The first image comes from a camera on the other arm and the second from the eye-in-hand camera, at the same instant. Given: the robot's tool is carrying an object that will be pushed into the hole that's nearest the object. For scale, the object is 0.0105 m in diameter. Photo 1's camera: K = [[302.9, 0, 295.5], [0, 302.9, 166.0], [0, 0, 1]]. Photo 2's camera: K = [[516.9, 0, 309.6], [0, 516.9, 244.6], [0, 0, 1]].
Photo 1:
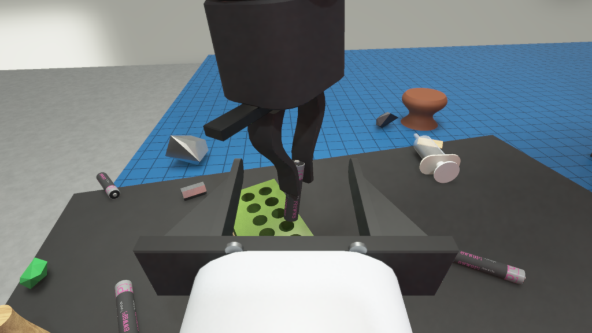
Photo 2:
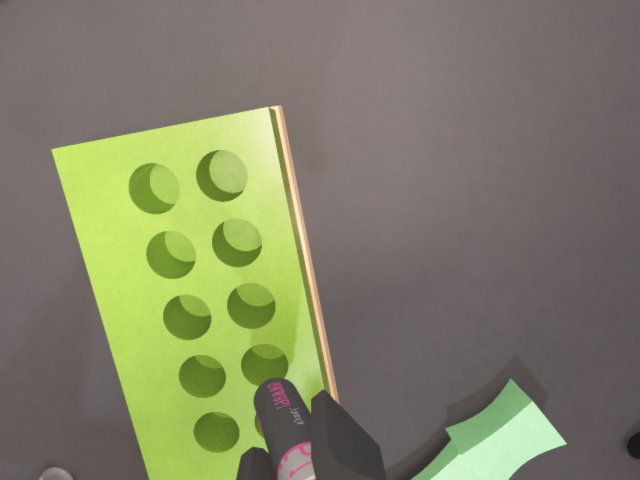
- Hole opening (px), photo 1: [286, 225]
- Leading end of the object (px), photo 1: [290, 218]
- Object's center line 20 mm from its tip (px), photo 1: [293, 194]
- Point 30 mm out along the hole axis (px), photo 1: [282, 195]
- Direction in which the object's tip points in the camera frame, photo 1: [-0.10, 0.91, 0.39]
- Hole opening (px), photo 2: [264, 365]
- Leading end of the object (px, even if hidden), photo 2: [275, 399]
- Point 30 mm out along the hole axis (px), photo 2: [251, 437]
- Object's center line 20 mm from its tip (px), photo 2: [292, 437]
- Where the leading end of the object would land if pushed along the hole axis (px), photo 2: [278, 378]
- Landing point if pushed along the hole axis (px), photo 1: [292, 228]
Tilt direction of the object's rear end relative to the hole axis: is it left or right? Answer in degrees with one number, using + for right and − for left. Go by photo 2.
+11
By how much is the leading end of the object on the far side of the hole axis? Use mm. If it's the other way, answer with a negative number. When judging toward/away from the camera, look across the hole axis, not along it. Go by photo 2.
+3
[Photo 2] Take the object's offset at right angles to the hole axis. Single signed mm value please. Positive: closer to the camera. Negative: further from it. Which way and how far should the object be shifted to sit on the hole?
3
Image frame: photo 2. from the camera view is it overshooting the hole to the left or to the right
to the right
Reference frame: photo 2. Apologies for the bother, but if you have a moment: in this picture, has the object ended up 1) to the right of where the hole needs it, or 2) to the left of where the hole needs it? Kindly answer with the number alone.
1
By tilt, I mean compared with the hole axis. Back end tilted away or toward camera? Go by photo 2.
toward
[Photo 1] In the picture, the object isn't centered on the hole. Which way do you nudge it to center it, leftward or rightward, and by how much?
Leftward, 4 mm
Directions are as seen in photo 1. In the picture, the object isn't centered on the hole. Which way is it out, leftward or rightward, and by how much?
Rightward, 4 mm
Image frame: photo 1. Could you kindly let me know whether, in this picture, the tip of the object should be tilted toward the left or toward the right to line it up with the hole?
The tip should be tilted toward the right.
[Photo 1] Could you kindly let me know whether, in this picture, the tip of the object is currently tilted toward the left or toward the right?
The tip is tilted toward the left.
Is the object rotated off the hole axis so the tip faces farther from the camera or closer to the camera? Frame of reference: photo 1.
Closer
